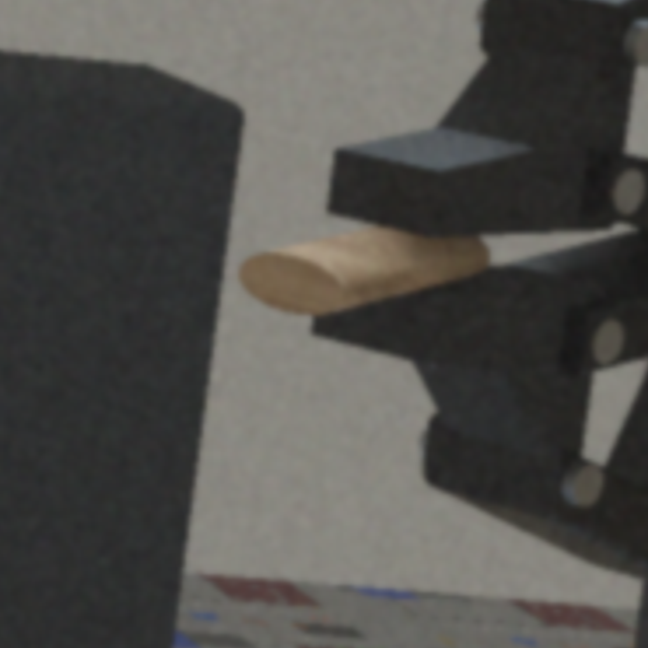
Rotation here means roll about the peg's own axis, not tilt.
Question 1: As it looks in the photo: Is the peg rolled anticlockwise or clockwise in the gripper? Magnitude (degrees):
Clockwise, 4 deg
